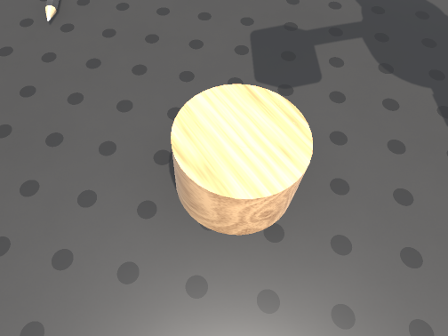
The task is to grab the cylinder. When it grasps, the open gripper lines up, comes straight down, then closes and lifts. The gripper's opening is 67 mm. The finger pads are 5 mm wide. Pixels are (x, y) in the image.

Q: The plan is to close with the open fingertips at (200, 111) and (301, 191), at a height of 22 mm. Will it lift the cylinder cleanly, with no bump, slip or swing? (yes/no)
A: yes
